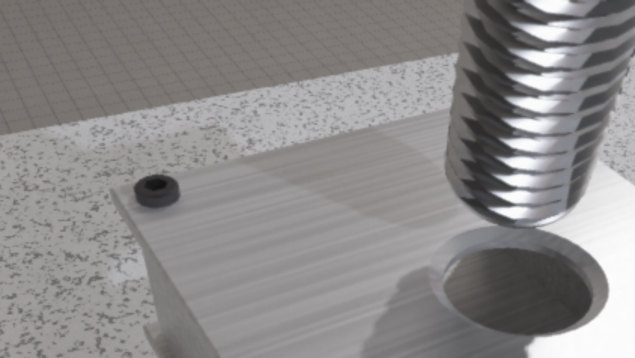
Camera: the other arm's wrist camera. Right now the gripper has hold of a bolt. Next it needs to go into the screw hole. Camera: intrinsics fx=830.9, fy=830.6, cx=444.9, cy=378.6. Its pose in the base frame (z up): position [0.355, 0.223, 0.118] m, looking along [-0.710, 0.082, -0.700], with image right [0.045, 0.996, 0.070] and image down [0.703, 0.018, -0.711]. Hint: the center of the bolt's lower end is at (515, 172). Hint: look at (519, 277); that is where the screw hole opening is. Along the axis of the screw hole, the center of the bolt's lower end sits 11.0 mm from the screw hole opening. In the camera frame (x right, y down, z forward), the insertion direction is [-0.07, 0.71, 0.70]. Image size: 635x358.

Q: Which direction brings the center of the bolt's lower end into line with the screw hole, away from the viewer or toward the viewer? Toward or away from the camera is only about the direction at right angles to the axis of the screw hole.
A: Toward
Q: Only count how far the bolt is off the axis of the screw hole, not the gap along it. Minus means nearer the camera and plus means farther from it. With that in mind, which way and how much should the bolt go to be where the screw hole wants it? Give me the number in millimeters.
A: -8.3 mm
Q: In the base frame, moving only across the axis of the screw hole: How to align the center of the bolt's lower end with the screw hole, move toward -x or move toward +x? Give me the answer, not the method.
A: +x
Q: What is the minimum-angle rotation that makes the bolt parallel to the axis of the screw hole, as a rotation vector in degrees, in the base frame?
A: [0, -20, 0]
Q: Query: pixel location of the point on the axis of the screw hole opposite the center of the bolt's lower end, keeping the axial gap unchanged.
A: (530, 208)
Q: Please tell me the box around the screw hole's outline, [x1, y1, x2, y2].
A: [443, 233, 595, 327]
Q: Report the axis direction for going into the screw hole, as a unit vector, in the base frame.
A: [0.00, 0.00, -1.00]
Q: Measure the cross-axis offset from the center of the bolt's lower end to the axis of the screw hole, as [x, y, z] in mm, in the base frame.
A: [8.7, 1.0, 0.0]
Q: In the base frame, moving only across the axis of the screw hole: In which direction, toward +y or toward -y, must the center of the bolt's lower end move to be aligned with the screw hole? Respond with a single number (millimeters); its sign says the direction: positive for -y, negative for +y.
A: -1.0
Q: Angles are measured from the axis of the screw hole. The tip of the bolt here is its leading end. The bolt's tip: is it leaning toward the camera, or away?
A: away
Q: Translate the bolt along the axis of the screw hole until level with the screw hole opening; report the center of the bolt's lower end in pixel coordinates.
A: (505, 239)
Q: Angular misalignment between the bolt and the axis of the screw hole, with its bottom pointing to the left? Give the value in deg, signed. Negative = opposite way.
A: 3
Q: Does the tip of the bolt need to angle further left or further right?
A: Further right
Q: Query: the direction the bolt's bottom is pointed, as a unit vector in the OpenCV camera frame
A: [-0.08, 0.43, 0.90]
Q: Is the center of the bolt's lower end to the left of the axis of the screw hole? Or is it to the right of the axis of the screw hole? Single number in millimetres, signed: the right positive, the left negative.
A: -2.7
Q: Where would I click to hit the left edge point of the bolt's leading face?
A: (449, 160)
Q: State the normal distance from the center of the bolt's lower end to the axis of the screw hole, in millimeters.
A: 8.8
